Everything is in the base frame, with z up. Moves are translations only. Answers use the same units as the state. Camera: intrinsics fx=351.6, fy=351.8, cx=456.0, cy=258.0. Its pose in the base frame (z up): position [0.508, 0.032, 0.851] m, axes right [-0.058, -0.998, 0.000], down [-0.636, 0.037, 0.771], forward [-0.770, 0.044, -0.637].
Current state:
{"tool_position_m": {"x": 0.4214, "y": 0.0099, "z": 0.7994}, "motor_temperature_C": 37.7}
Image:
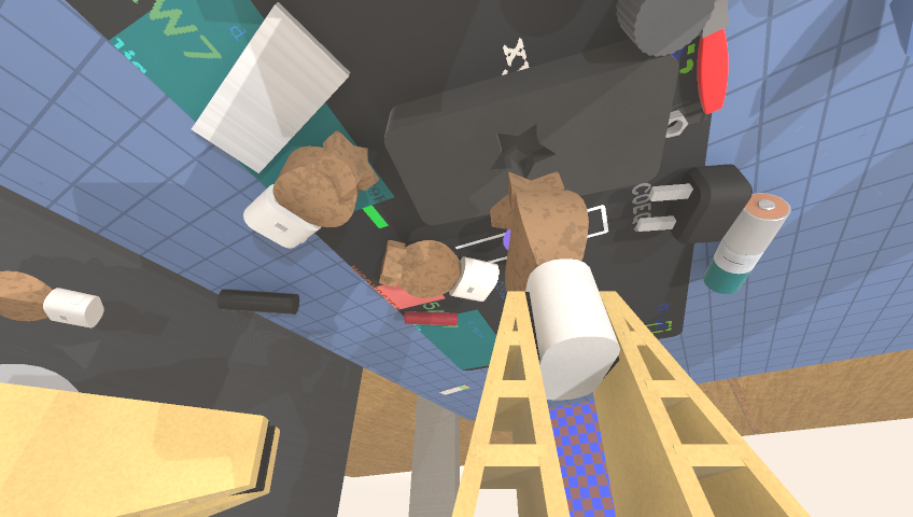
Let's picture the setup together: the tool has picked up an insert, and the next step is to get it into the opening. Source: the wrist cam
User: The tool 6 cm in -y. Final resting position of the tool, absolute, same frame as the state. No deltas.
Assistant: {"x": 0.4214, "y": -0.0501, "z": 0.7994}
